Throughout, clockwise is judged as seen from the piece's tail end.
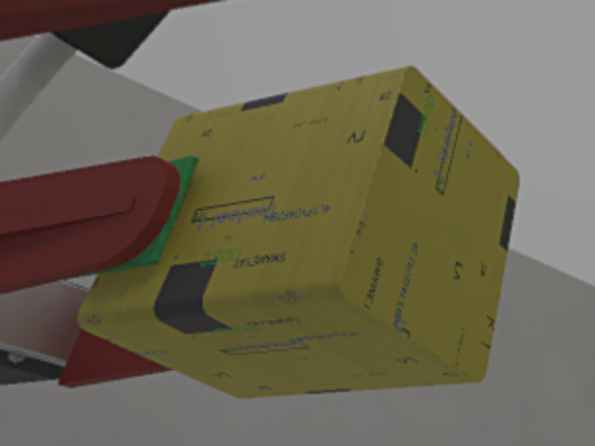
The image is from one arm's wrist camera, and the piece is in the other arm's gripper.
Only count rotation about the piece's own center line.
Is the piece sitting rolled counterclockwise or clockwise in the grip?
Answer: counterclockwise
